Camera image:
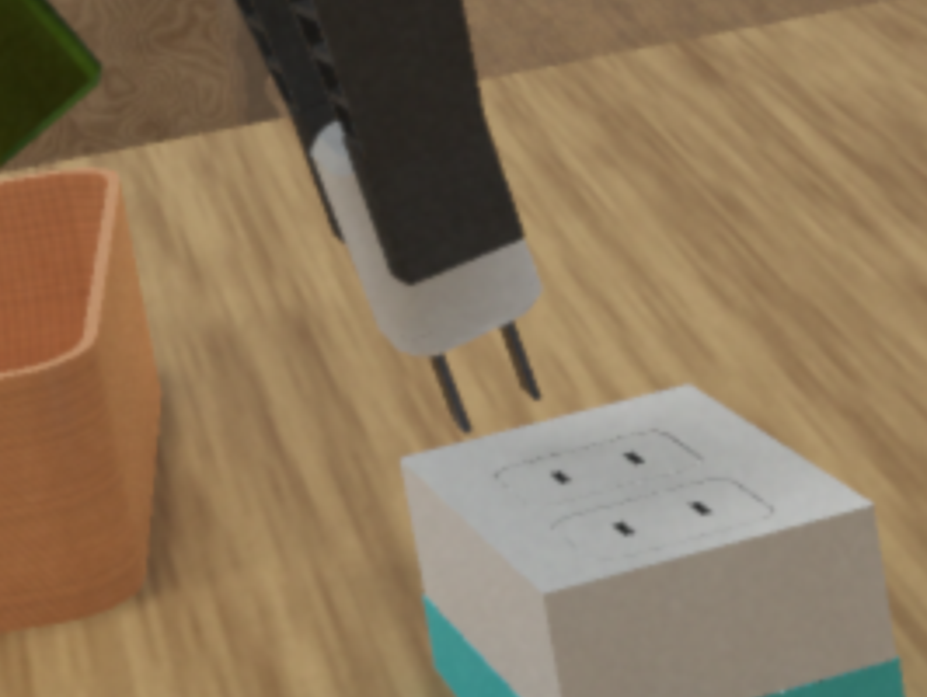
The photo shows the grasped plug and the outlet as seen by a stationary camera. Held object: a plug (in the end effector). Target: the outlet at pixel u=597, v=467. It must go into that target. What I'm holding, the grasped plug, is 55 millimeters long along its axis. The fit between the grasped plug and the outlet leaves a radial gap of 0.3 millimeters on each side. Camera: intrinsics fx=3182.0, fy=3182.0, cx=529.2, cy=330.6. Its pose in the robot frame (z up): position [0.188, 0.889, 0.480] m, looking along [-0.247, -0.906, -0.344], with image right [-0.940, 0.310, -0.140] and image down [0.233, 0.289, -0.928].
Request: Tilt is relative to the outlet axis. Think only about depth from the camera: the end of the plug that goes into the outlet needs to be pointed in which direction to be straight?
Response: Toward the camera
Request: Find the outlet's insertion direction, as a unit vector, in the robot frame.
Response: [0.00, 0.09, -1.00]
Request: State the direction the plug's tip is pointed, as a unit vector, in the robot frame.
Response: [-0.19, -0.04, -0.98]
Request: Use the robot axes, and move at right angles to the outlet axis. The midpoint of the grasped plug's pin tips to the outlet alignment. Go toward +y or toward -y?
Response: +y
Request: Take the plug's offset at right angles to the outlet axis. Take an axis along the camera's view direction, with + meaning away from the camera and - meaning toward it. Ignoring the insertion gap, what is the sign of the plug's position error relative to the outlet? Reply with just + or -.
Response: +
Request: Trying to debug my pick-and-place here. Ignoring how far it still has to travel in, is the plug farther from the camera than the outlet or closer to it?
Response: Farther
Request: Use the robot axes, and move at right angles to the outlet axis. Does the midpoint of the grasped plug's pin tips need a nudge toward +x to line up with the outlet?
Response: no
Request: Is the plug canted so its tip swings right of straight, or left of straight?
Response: Right
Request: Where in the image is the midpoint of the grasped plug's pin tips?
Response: (498, 411)
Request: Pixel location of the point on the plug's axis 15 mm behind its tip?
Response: (469, 333)
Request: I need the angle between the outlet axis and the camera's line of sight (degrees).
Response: 72
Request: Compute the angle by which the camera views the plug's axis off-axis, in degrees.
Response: 64
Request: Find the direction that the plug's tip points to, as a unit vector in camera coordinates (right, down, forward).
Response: [0.31, 0.85, 0.42]
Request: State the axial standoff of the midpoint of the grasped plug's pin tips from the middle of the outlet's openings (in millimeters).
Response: 9.5
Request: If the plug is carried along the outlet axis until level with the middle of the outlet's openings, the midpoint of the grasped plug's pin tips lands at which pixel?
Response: (507, 465)
